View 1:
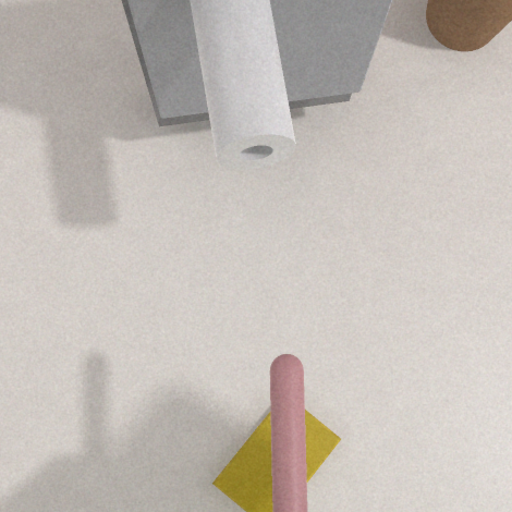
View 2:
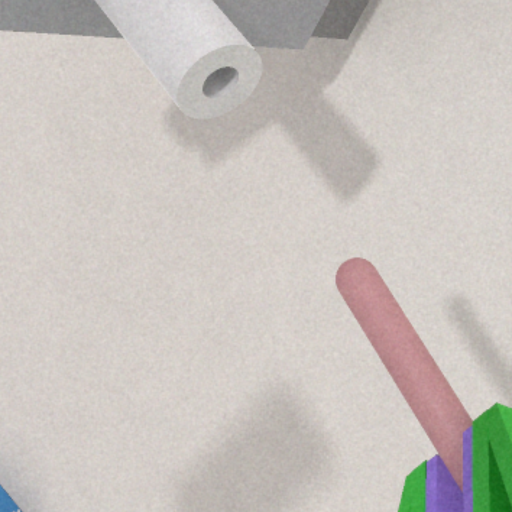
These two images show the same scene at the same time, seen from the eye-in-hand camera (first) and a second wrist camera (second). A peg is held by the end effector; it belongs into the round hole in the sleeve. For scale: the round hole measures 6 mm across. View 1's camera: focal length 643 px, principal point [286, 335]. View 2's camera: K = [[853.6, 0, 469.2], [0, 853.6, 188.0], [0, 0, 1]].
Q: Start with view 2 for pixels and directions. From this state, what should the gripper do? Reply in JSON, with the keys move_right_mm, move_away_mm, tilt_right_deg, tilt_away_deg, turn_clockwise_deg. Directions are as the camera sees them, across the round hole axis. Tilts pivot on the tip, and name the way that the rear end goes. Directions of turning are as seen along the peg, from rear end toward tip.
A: {"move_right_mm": 2.2, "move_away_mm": 1.2, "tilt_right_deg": 7, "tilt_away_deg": -5, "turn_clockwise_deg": 0}
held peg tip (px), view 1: [286, 354]
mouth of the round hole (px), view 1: [256, 152]
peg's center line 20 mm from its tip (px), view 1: [289, 477]
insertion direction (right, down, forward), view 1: [-0.17, -0.98, 0.11]
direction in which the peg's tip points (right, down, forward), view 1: [-0.02, -0.99, 0.13]
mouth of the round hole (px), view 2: [220, 82]
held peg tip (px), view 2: [346, 262]
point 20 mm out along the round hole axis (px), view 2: [295, 173]
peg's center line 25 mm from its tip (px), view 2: [449, 427]
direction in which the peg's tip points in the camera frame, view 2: [-0.55, -0.78, 0.31]
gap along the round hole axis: 36 mm
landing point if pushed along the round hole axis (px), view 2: [205, 88]
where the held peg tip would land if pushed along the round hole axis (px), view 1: [250, 148]
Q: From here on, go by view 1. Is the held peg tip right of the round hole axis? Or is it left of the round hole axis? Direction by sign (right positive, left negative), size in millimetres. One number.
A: -1
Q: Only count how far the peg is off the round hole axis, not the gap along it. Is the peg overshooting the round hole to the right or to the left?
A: left
